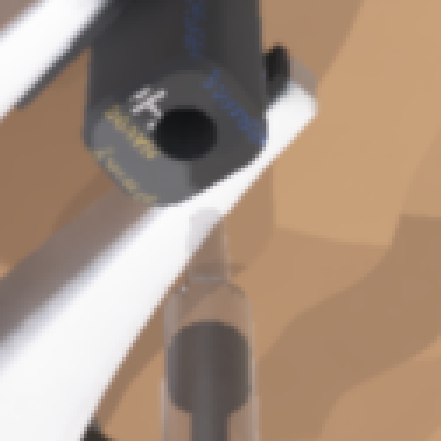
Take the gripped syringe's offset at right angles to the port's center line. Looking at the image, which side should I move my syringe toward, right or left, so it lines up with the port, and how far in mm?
Left, 2.5 mm
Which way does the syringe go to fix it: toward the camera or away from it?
Toward the camera, 7.7 mm.
